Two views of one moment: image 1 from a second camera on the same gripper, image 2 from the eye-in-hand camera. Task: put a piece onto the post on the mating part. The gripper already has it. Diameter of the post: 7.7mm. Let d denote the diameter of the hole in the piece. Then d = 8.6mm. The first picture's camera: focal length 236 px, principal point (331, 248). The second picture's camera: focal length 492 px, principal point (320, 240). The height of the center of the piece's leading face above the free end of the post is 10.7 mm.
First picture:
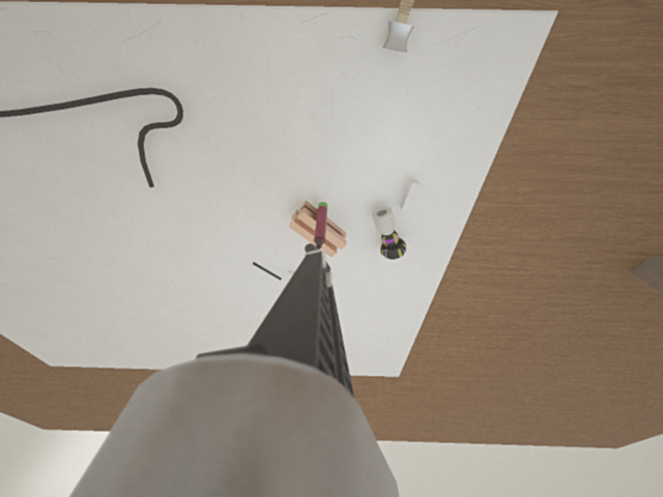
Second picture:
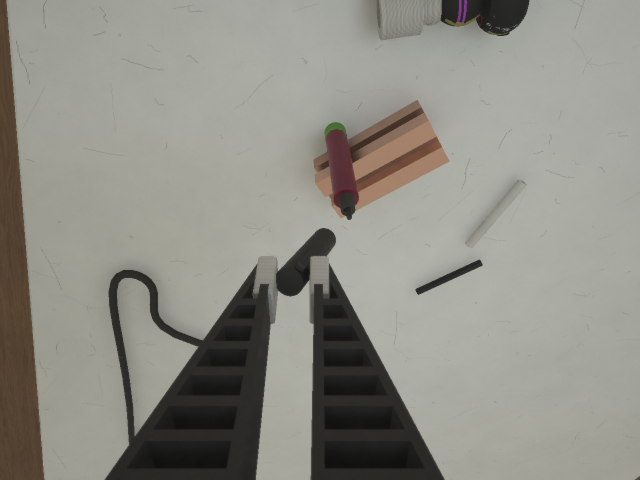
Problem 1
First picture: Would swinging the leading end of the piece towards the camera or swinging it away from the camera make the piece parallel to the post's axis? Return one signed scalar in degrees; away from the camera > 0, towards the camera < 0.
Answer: -24

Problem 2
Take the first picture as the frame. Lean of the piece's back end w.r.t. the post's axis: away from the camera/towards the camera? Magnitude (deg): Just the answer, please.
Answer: towards, 24°

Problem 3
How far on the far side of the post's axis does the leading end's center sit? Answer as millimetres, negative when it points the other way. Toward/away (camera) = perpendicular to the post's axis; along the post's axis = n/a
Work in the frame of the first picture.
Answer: -9

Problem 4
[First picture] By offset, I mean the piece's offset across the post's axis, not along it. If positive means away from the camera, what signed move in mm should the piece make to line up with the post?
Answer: +9 mm
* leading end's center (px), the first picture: (309, 248)
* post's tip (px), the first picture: (318, 250)
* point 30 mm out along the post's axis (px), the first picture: (316, 271)
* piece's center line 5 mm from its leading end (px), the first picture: (310, 250)
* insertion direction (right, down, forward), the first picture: [0.02, -0.62, 0.78]
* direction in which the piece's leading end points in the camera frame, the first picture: [-0.24, -0.28, 0.93]
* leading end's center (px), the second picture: (324, 239)
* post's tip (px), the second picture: (349, 217)
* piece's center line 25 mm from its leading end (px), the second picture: (310, 256)
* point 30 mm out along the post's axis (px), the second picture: (356, 259)
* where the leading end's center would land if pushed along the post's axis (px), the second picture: (323, 225)
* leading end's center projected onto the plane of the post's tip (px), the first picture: (310, 241)
